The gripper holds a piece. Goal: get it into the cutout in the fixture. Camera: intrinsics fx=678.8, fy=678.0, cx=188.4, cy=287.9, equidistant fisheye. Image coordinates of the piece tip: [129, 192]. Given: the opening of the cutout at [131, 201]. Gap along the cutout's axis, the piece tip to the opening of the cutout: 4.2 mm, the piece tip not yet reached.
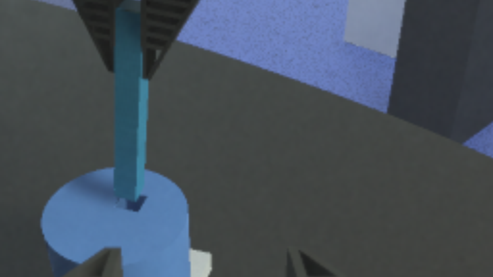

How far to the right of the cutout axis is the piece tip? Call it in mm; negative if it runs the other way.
-0.4

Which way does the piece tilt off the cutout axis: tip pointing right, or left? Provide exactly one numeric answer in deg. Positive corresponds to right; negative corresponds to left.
-6

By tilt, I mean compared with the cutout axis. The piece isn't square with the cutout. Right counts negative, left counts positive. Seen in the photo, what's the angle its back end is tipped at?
-6°

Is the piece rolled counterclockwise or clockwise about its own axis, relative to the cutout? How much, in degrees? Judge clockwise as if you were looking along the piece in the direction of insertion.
Unclear from this view: probably between 5 degrees clockwise and 26 degrees counterclockwise. A closer look or another angle would help.

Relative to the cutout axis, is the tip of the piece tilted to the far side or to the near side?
far side

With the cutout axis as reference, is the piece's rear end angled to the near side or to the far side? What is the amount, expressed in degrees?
near side, 3 degrees

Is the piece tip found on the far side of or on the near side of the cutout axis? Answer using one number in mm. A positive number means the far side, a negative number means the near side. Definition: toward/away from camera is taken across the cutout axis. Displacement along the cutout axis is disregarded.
+0.2

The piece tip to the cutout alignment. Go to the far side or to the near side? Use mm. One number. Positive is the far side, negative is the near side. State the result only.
-0.2

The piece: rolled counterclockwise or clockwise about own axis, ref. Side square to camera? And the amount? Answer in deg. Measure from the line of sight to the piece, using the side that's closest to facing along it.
Can't tell exactly from this view: probably between 28 degrees clockwise and 3 degrees counterclockwise. I'd look again from closer, or from another side.

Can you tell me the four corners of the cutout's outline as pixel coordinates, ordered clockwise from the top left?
[124, 191], [147, 195], [138, 211], [114, 207]

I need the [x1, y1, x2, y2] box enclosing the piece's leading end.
[115, 183, 142, 201]

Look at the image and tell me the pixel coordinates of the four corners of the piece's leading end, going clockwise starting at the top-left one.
[123, 183], [142, 188], [135, 201], [115, 196]

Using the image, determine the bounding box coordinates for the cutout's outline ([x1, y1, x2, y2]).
[114, 191, 147, 211]

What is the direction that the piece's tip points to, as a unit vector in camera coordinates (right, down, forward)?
[-0.08, 0.63, 0.77]

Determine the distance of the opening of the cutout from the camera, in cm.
24.4 cm

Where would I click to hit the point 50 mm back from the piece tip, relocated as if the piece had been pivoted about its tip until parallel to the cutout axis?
[115, 70]

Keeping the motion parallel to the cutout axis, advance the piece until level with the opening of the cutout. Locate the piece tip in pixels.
[130, 201]
